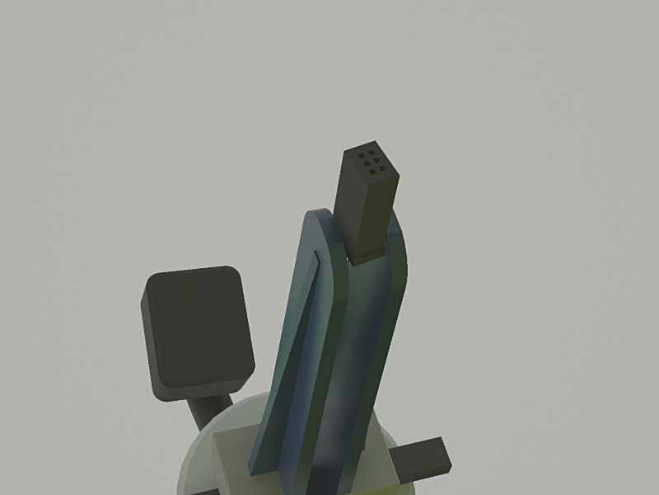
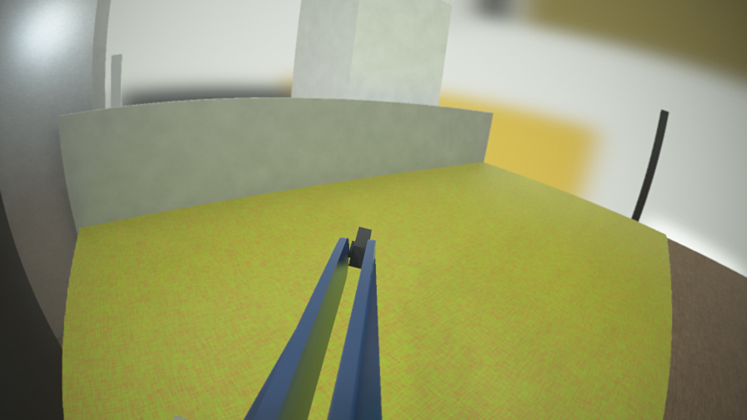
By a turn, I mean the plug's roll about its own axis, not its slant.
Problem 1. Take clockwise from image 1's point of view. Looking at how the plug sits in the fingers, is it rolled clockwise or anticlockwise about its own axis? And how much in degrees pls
Anticlockwise, 11 degrees
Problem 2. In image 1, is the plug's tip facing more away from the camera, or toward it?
Toward
